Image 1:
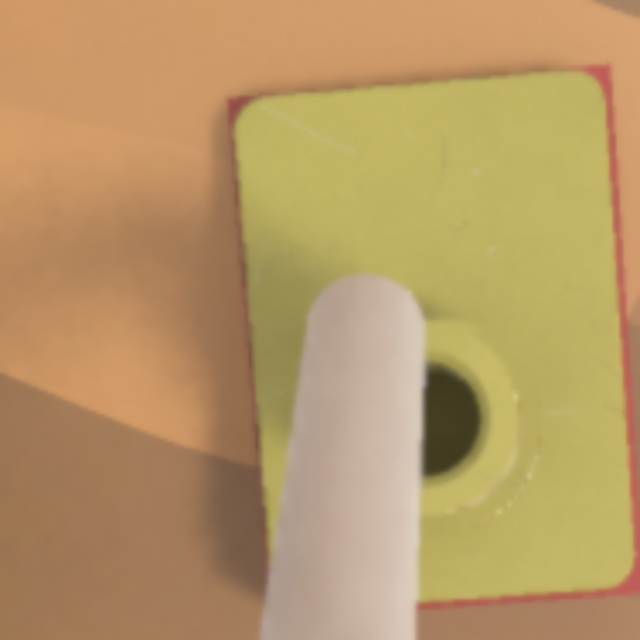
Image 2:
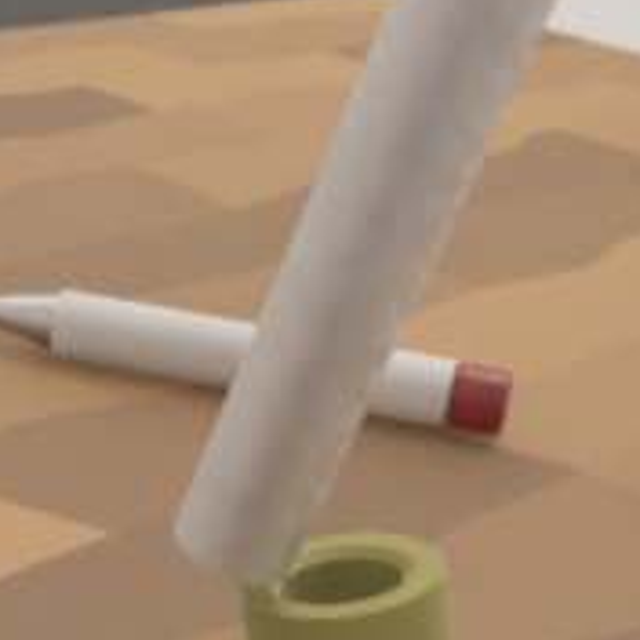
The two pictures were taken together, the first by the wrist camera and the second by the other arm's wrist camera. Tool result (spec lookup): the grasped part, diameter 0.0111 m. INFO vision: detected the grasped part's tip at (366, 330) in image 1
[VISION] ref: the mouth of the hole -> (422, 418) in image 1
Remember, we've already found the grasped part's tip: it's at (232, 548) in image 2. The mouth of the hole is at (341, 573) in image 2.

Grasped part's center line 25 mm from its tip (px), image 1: (354, 454)
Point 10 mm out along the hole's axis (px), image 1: (415, 414)
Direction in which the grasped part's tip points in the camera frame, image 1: [0.00, -0.58, 0.82]
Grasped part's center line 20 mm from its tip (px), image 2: (320, 349)
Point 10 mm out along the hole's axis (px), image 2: (329, 469)
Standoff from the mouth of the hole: 5 mm
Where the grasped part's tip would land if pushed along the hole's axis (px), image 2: (239, 596)
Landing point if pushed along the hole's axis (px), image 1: (370, 334)
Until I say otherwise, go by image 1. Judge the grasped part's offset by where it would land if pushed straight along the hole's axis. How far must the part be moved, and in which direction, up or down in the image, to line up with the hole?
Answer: 8 mm down
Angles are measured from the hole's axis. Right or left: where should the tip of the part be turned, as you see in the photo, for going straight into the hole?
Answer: right
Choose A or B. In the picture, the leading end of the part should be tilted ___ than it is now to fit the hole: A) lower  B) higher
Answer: A
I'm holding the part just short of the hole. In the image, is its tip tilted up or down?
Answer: Up
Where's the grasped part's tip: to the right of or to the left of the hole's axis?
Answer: Left
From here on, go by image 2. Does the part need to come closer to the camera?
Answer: No.
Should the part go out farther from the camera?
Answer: Yes
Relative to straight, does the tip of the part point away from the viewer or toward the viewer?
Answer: away
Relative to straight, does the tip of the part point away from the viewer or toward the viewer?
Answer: away
